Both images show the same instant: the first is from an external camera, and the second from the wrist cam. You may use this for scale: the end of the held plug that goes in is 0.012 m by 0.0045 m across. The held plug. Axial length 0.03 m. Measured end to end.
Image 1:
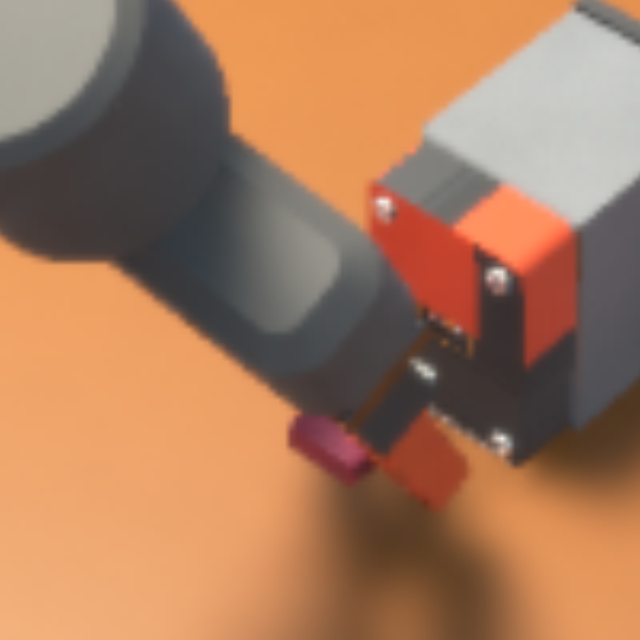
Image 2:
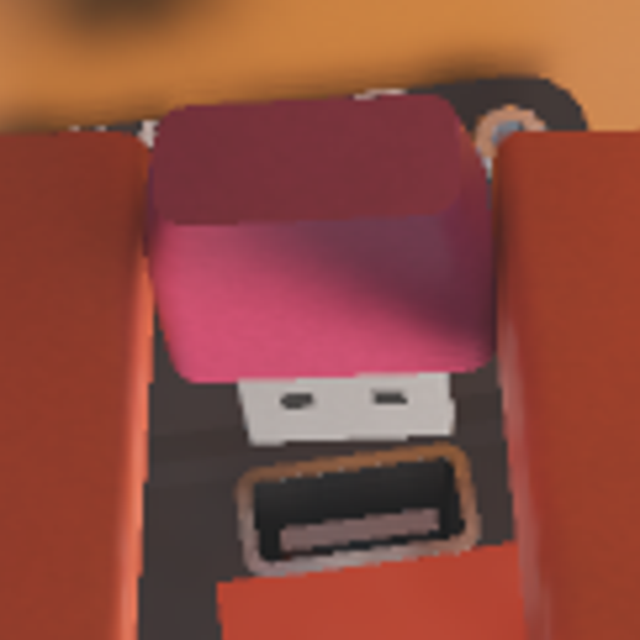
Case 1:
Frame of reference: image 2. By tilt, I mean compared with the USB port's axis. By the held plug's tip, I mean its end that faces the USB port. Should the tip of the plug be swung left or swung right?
It should be swung left.
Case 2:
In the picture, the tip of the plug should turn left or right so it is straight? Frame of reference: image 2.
left
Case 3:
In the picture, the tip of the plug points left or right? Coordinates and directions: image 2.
right
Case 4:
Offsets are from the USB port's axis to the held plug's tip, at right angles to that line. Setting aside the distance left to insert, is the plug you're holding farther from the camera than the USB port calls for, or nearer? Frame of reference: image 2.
Farther
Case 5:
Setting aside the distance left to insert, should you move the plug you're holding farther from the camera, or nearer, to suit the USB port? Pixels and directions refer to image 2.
Nearer
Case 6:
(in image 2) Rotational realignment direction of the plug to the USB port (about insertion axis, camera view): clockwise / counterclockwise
counterclockwise
